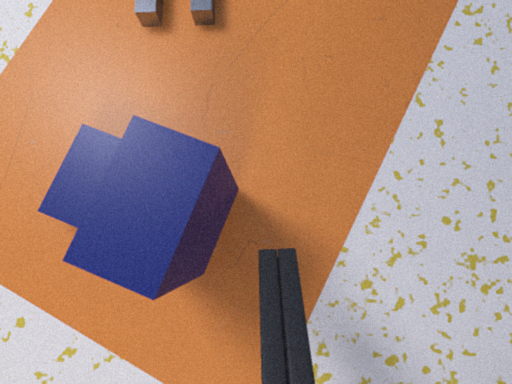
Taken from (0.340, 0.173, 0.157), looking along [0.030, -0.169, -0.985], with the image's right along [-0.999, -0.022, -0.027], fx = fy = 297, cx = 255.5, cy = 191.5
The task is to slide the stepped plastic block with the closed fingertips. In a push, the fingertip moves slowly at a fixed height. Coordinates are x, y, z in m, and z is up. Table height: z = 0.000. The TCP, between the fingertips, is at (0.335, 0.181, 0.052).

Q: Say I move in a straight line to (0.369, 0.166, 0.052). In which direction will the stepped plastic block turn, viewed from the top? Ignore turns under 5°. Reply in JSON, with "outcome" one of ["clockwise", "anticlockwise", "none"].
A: {"outcome": "none"}
